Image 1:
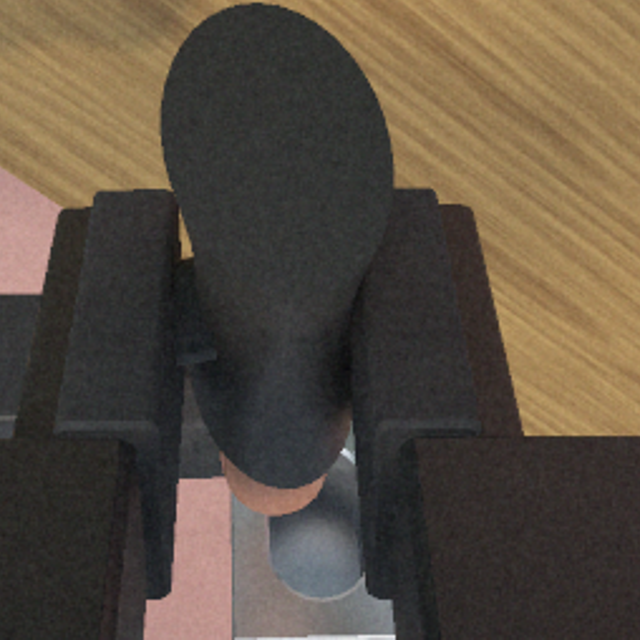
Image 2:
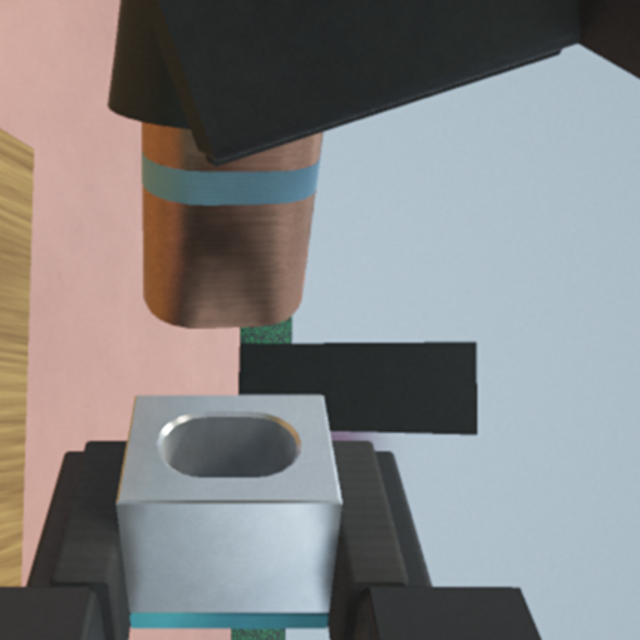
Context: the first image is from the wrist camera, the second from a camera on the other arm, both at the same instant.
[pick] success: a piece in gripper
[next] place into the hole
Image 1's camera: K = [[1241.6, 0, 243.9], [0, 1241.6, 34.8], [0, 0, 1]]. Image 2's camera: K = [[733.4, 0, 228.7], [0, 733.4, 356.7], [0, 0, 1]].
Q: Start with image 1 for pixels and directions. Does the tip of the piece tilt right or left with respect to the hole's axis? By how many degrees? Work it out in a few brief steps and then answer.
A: Tip at (268, 435)
50 mm back along its center line: (272, 258)
If it were straight, that would be at (267, 230)
The difference has a component of 6.8 px right
At about 10.88 px/mm, that's 6.8 / 10.88 = 0.6 mm
Its rear end leans asin(0.6 / 50) = 1° that way, so its tip points left
Answer: 1° left

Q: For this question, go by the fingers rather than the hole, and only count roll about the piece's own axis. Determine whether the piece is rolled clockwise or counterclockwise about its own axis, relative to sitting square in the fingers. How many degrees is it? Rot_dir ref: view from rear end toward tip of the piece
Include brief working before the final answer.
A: Across its tip, its midline runs from (220, 445) to (316, 425)
Square in the fingers, that would run from (219, 435) to (318, 435)
So it's rolled about 12° counterclockwise
Answer: 12° counterclockwise

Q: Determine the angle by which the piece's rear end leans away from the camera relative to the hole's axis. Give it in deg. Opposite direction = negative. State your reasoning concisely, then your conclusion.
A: If it were straight, the piece would be seen about 21° from end-on
It's seen about 18° from end-on
Its rear end leans 21 - 18 = 3° towards the camera, so its tip points away from the camera
Answer: -3

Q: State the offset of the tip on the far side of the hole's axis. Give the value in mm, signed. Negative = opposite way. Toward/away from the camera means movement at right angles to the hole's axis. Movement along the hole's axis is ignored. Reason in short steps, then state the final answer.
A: Image 1: tip at (268, 435), hole at (318, 518)
Image 2: tip at (222, 301), hole at (229, 443)
Let g be the gap along the axis, d the offset away from image 1's camera, and s the offset to the right in image 1
s ≈ -7.0 mm
In image 1 it looks 8.8 mm out along the axis: 0.31 g + 0.95 d + 0.06 s = 8.8
In image 2 it looks 17.4 mm out along the axis: 0.75 g + 0.06 d + 0.66 s = 17.4
Solving: g = 29.3 mm, d = 0.1 mm
Answer: +0.1

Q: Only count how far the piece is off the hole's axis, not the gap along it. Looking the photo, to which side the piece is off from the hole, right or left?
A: Left

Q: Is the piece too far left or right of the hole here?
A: left

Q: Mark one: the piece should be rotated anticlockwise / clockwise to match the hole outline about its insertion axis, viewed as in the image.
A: clockwise

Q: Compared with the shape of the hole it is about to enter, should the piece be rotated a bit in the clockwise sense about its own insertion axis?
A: Yes

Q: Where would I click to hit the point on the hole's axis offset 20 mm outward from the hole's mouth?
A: (323, 467)

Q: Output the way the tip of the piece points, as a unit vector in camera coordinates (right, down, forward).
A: [0.01, 0.59, 0.81]

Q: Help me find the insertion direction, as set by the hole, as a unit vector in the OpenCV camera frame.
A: [0.02, 0.63, 0.78]

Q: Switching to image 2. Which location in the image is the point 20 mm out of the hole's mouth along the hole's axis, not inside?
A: (229, 334)

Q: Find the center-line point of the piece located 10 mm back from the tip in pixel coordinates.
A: (227, 227)

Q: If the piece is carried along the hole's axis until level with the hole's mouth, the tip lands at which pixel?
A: (223, 474)

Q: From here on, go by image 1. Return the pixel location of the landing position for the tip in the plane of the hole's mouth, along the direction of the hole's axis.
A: (269, 513)

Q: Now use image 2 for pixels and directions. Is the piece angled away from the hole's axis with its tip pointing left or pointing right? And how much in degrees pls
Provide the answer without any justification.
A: 3° left

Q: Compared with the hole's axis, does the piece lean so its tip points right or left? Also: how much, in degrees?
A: 3° left

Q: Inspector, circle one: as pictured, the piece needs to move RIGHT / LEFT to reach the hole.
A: Right

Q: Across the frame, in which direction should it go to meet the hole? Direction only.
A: right

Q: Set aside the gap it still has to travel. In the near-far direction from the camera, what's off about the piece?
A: It's too near the camera.

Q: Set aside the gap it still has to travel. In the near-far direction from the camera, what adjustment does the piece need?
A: Move it farther from the camera.
